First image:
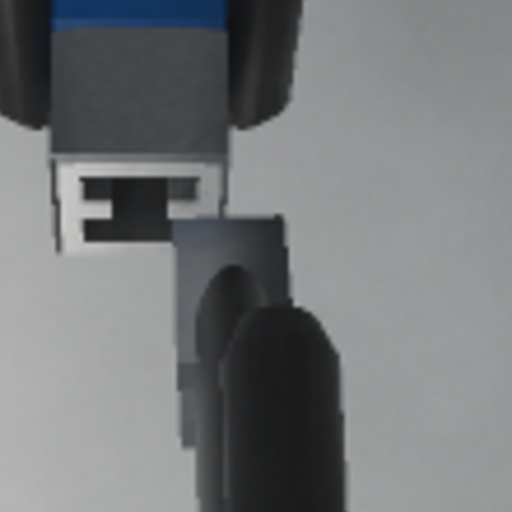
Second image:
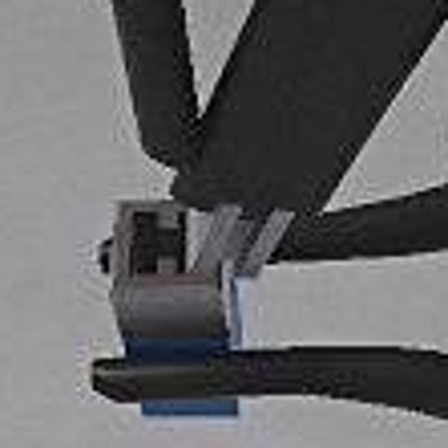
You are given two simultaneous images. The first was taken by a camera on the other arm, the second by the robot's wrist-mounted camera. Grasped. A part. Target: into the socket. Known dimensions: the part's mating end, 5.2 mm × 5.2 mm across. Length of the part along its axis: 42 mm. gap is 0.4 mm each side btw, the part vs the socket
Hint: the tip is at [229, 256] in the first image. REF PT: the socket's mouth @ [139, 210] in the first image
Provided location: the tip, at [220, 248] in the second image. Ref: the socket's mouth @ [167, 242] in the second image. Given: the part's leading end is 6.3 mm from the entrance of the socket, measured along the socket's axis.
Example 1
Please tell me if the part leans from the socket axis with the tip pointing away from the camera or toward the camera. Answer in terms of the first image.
away
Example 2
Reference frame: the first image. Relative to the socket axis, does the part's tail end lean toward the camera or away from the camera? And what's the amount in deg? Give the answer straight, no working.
18° toward
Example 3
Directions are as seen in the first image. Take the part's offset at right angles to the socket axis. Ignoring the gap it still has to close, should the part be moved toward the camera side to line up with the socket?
No
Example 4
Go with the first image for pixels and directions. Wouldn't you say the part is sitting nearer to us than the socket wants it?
Yes
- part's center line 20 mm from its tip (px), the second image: [295, 109]
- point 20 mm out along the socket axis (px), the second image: [139, 104]
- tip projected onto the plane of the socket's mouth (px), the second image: [225, 287]
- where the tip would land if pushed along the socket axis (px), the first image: [227, 155]
